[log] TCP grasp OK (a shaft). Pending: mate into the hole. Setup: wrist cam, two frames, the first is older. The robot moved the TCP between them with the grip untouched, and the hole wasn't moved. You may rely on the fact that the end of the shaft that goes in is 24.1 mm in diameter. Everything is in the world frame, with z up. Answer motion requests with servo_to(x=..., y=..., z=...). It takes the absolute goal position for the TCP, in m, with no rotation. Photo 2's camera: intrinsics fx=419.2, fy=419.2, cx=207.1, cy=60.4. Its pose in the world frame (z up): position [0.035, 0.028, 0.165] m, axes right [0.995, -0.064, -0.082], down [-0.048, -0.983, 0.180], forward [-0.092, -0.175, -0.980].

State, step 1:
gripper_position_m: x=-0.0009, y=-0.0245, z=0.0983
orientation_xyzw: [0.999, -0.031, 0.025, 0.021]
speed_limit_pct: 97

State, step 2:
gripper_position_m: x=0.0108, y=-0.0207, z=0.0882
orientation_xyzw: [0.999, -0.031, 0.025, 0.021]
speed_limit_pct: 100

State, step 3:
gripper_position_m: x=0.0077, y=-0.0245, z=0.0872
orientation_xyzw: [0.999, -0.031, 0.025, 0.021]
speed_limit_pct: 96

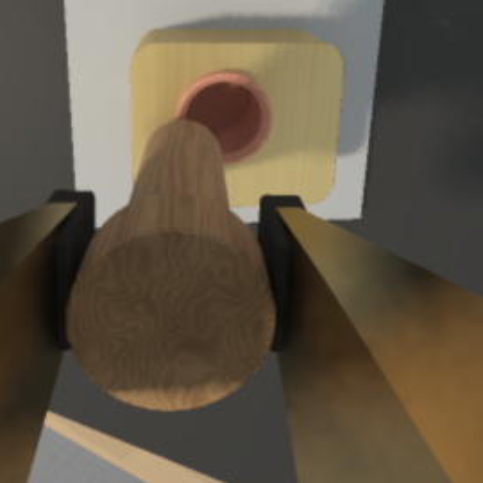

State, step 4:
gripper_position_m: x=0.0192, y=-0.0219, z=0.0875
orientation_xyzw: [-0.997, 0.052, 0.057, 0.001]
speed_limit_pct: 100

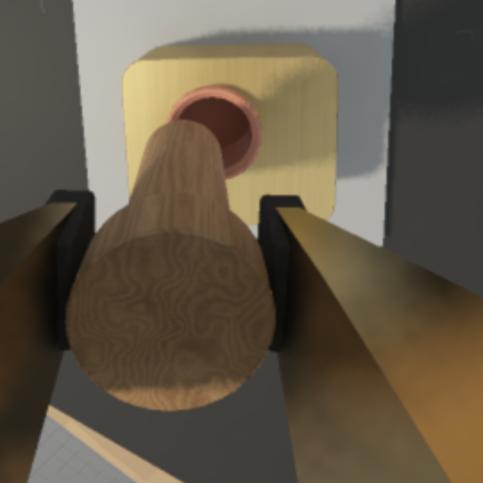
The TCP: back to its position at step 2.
servo_to(x=0.0108, y=-0.0207, z=0.0882)

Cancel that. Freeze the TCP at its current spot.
servo_to(x=0.0192, y=-0.0219, z=0.0875)
